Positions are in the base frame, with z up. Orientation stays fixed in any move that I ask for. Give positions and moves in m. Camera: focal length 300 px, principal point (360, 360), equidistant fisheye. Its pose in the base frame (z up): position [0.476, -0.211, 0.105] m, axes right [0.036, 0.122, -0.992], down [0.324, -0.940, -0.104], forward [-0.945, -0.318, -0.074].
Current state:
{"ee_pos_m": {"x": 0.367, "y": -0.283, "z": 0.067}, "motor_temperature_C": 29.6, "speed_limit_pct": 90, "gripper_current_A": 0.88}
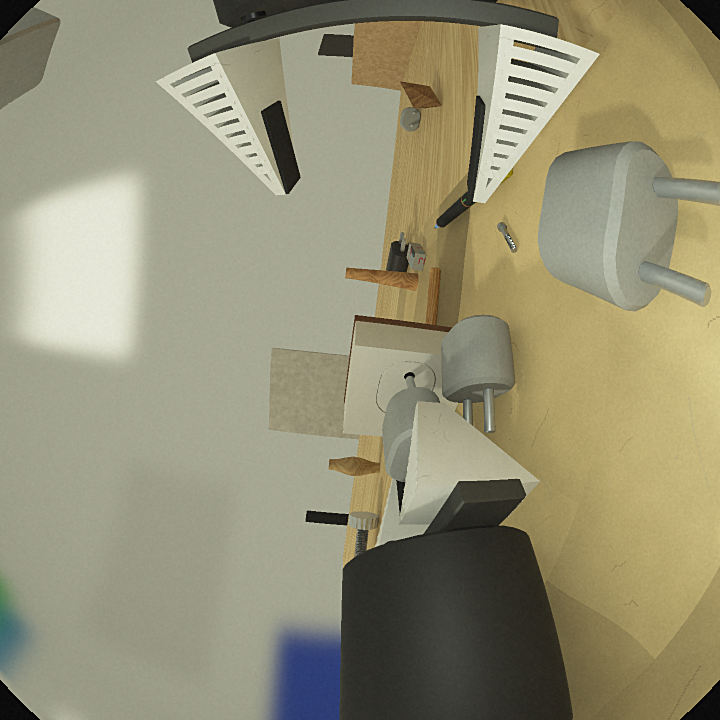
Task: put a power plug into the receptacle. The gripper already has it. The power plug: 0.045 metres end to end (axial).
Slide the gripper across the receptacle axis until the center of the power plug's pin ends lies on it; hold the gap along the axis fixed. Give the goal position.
{"x": 0.367, "y": -0.283, "z": 0.067}
